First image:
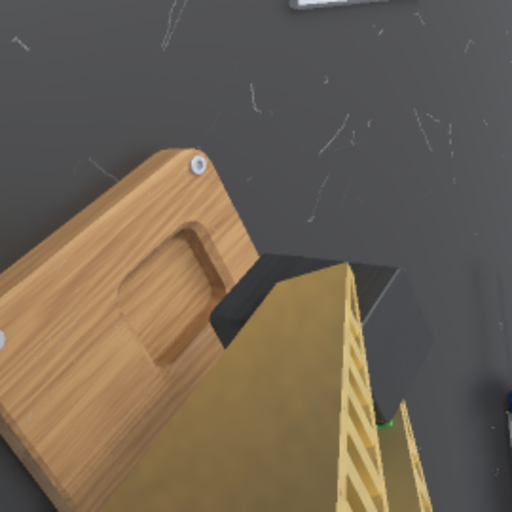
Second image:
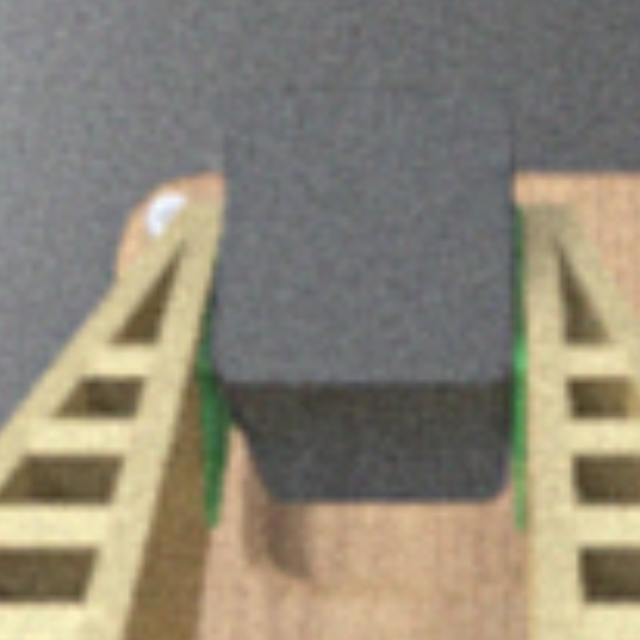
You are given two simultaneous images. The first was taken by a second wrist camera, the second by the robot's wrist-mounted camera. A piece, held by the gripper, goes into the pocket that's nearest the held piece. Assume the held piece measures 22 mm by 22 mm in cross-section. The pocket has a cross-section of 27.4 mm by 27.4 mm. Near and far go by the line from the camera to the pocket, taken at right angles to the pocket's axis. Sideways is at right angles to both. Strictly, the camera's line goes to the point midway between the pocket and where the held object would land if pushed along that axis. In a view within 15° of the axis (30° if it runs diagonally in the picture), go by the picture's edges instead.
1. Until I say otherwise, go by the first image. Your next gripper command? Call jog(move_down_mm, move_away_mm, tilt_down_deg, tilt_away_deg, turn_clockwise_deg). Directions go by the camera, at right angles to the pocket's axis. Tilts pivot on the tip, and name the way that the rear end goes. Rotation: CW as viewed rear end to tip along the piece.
jog(-1.3, 0.5, 0, 0, 0)
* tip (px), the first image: (256, 316)
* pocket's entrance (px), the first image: (181, 296)
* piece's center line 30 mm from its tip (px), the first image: (357, 336)
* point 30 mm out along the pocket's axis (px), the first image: (262, 311)
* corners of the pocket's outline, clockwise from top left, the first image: (116, 294), (194, 220), (236, 298), (166, 377)
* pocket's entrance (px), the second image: (397, 430)
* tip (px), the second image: (389, 372)
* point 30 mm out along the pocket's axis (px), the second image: (384, 353)
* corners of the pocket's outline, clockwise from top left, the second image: (276, 296), (525, 296), (529, 577), (256, 577)
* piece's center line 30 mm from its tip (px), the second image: (373, 271)
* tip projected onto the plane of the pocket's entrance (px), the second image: (400, 444)
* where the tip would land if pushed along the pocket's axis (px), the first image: (178, 301)
